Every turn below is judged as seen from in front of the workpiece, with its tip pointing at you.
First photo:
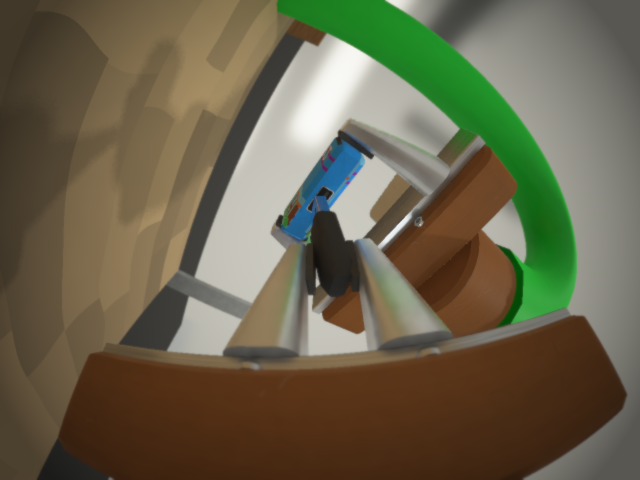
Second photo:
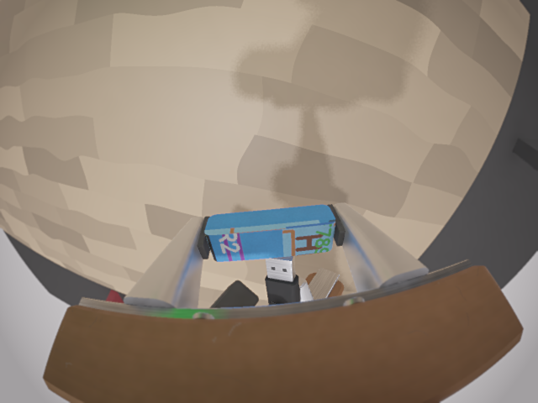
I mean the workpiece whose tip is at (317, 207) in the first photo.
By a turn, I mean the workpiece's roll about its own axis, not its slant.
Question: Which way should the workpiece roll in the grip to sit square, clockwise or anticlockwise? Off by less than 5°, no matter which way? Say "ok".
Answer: Clockwise
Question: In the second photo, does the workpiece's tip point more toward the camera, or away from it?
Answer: Toward
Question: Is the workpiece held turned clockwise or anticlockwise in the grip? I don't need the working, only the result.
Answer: Anticlockwise
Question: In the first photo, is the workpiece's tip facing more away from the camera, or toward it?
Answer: Away
